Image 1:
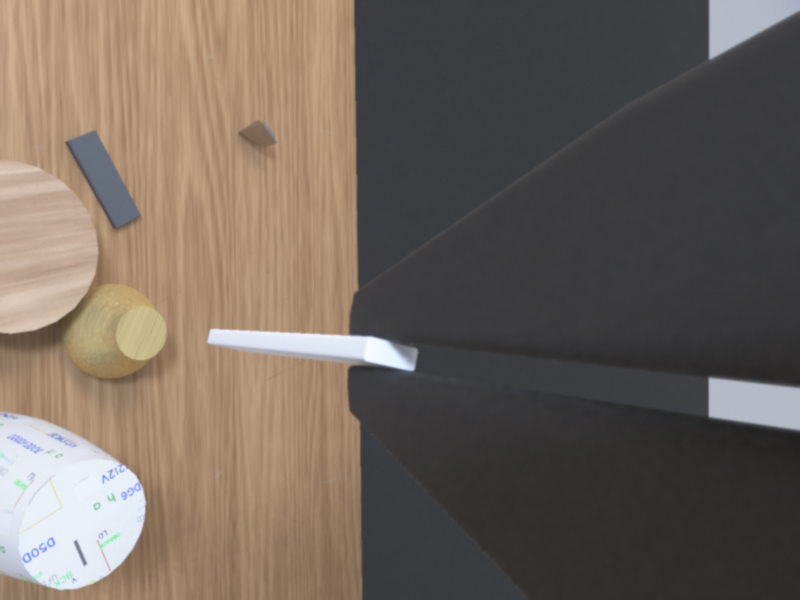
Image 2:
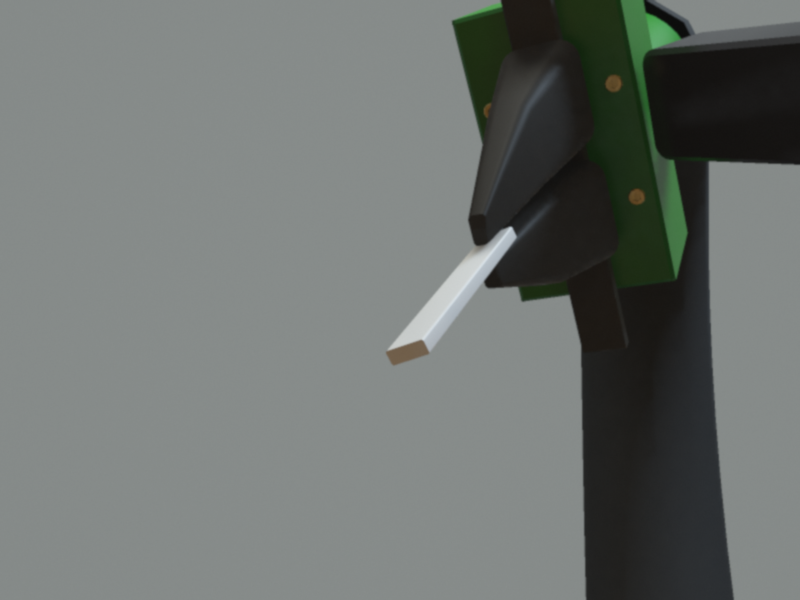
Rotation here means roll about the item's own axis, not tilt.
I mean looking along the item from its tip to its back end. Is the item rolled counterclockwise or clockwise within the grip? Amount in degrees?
counterclockwise, 12°
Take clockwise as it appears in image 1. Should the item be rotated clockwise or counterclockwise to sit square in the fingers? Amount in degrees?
counterclockwise, 12°
